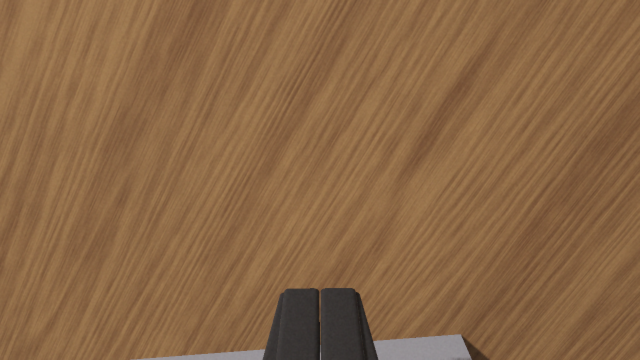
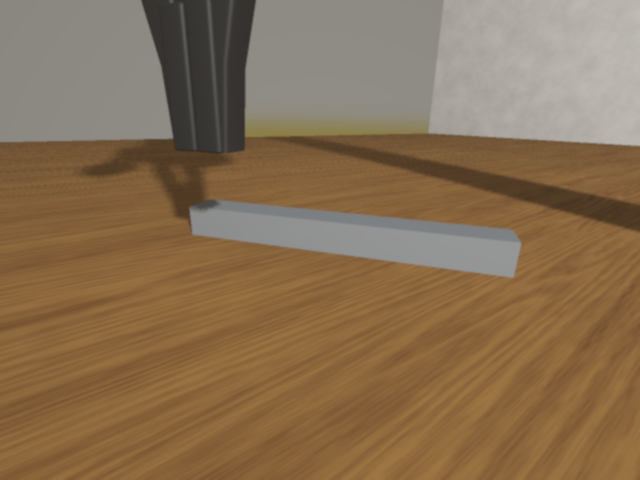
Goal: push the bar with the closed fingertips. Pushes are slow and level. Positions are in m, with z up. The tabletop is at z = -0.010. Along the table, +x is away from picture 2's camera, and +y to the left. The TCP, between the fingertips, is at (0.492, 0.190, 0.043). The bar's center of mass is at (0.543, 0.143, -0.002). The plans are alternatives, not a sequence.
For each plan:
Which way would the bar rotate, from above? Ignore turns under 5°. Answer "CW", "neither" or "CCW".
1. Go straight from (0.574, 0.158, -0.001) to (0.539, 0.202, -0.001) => CCW
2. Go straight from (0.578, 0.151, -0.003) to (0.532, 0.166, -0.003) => CCW
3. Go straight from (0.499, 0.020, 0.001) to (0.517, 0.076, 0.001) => neither
